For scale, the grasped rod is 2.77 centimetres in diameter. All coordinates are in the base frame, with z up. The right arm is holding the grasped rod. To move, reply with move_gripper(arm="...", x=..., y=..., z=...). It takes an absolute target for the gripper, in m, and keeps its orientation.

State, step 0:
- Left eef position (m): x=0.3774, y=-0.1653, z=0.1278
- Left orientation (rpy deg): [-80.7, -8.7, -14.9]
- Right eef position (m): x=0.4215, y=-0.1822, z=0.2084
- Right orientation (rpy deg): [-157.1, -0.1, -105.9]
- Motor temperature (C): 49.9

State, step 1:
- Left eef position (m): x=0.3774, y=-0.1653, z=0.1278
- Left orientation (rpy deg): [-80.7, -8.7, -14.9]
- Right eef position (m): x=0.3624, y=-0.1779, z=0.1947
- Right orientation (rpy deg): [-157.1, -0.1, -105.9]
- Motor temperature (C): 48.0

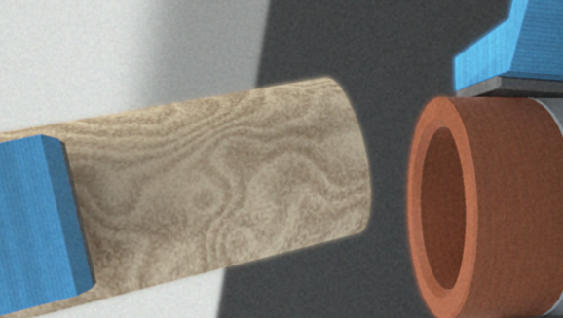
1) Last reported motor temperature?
48.0 C
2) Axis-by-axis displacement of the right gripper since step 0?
x=-0.0591, y=0.0043, z=-0.0137
